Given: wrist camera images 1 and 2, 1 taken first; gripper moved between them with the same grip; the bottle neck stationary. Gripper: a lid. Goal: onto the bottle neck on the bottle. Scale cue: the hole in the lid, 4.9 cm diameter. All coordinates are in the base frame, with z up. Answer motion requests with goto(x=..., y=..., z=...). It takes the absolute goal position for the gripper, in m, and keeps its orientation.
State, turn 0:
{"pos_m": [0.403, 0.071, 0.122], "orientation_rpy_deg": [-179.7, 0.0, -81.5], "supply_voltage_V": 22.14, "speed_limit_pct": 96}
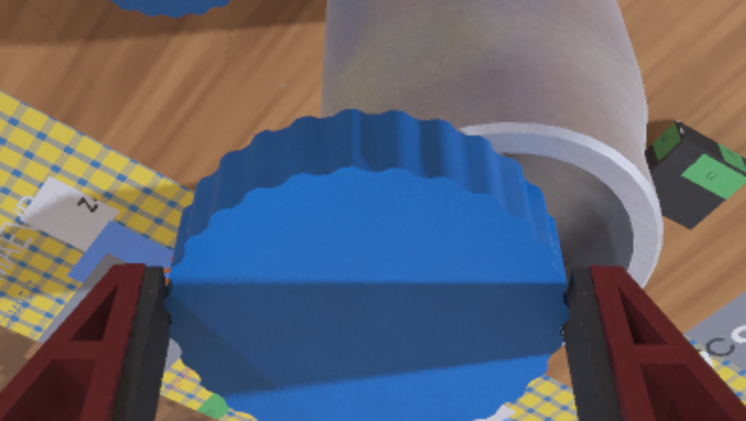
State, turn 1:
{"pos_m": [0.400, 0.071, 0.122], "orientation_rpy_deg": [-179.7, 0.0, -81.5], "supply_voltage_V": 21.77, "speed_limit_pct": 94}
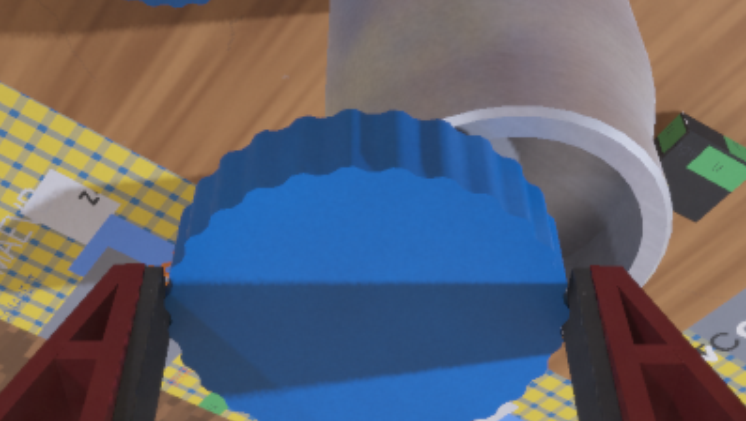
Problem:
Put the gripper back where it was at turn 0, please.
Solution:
goto(x=0.403, y=0.071, z=0.122)
